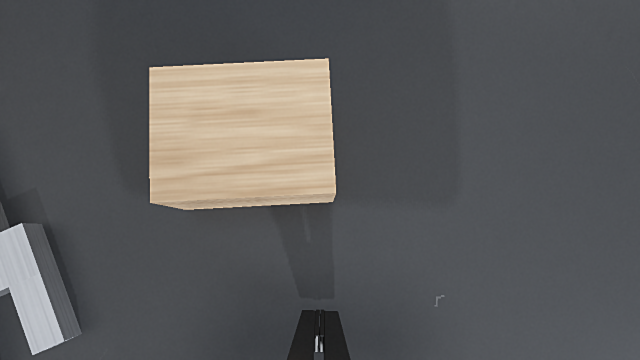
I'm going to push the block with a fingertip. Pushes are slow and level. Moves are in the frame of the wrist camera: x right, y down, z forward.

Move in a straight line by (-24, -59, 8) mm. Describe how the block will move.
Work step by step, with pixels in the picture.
The push goes from (319, 317) to (263, 171).
In the picture, it goes mostly up.
The center of mass is at (250, 141). Projected to the push's height, it's at (254, 147).
The push's line passes through the center of mass.
Pushing up, through the center of mass, slides it with almost no turn.
Answer: It slides along with almost no turn.
